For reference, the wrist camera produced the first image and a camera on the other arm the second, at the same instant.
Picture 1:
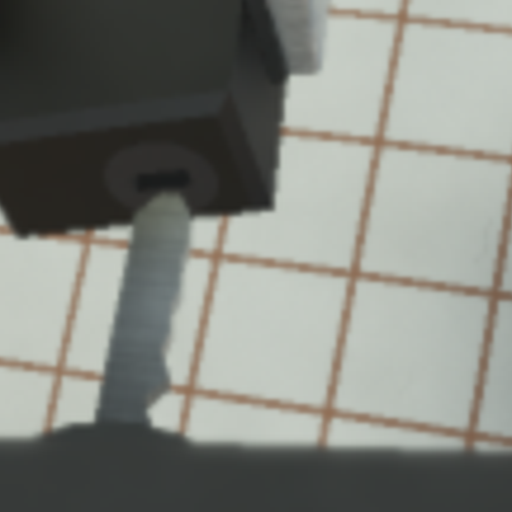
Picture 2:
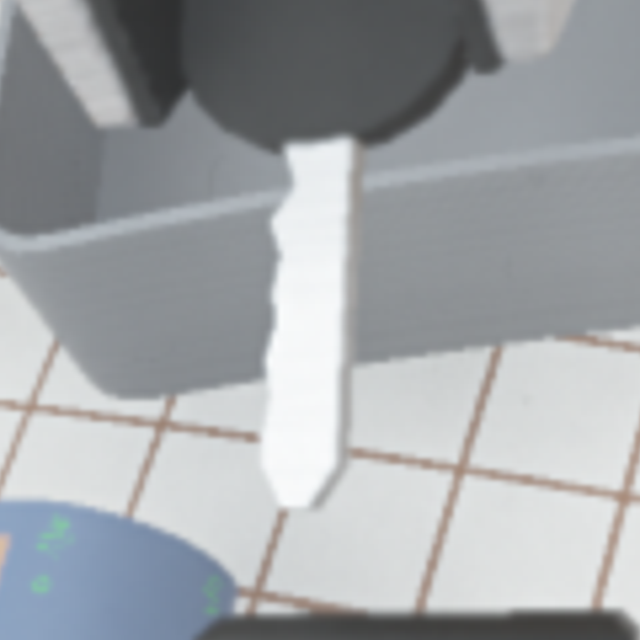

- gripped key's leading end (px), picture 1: (170, 202)
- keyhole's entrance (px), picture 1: (161, 180)
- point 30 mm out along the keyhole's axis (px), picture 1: (123, 419)
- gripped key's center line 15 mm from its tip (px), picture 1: (148, 324)
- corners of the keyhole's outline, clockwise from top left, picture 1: (128, 175), (186, 168), (193, 185), (136, 191)
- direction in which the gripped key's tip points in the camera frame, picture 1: [0.08, -0.87, 0.48]
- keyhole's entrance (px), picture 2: (364, 611)
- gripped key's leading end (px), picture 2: (302, 507)
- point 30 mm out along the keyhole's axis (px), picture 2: (367, 220)
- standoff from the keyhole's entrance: 7.7 mm
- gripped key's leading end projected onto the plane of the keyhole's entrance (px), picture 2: (303, 613)
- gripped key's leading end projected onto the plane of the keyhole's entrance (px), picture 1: (179, 146)
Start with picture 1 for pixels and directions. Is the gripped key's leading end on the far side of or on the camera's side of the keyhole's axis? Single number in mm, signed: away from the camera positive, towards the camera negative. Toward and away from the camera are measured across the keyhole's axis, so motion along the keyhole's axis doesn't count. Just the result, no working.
-5.9
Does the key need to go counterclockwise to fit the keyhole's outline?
Yes
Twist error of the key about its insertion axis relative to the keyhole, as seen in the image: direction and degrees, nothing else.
clockwise 15°
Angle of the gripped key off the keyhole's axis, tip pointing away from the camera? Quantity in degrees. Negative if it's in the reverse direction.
-1
